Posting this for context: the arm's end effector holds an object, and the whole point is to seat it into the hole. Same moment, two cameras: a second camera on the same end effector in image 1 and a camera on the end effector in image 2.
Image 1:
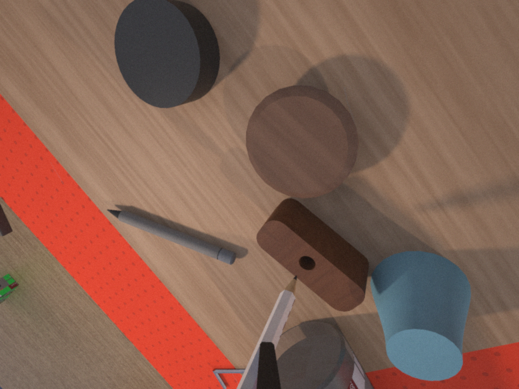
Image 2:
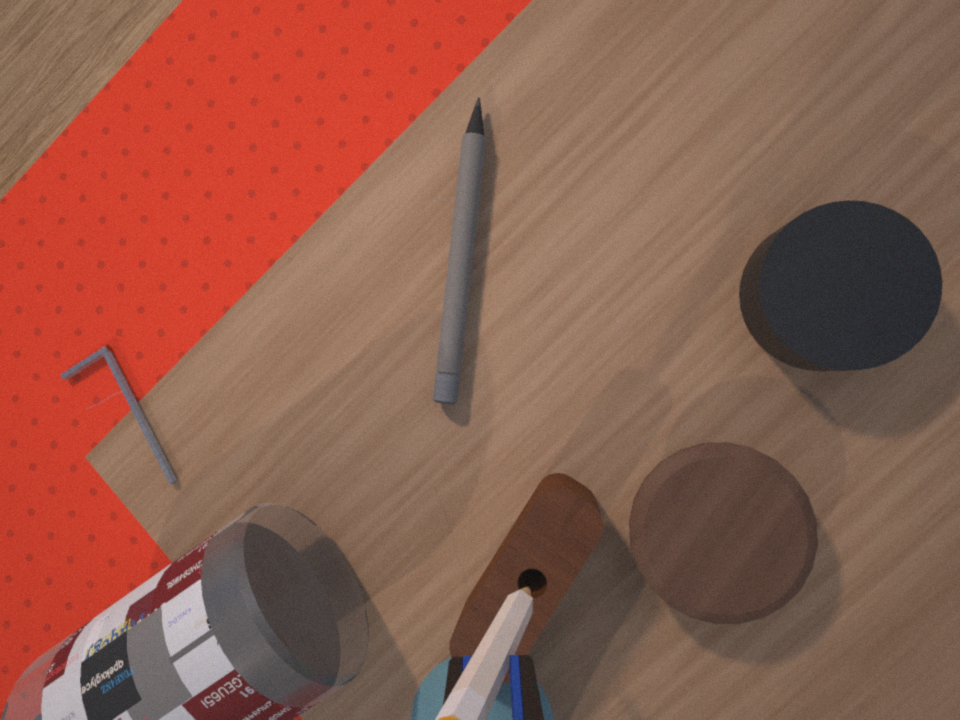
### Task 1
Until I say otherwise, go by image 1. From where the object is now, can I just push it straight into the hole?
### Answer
Not yet. Swing the object's rear end 7° to the near side, pivoting on its leading end. Shift the object 2.6 mm right and 1.2 mm to the near side. Then guide it straight in.
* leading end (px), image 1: (296, 275)
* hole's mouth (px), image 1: (307, 263)
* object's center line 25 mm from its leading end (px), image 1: (280, 312)
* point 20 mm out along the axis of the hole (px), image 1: (297, 285)
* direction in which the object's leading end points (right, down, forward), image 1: [0.39, -0.50, 0.77]
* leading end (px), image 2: (528, 587)
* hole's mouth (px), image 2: (532, 583)
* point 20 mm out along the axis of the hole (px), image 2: (529, 607)
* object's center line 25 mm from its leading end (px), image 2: (513, 618)
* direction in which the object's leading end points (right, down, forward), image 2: [0.24, 0.05, 0.97]
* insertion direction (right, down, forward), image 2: [0.13, 0.03, 0.99]
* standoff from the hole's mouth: 12.1 mm
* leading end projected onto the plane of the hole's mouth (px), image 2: (530, 574)
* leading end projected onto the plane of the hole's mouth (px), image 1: (302, 262)

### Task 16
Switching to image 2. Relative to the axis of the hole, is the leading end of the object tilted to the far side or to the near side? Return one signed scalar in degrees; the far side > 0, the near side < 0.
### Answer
0

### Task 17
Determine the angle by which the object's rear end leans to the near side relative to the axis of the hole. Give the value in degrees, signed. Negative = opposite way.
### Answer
0
